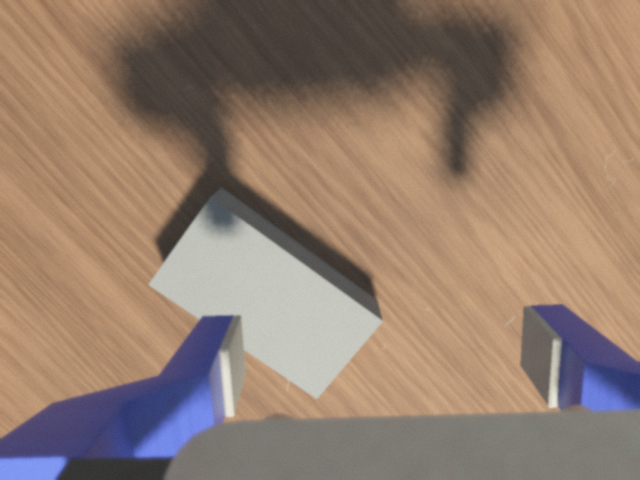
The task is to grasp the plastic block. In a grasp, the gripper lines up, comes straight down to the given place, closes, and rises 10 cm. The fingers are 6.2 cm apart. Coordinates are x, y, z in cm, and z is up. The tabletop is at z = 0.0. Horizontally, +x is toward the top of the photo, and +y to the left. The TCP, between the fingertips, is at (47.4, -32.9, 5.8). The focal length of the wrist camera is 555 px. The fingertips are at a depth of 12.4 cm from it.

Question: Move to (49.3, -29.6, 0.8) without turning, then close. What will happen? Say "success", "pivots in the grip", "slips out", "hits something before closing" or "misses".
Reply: slips out
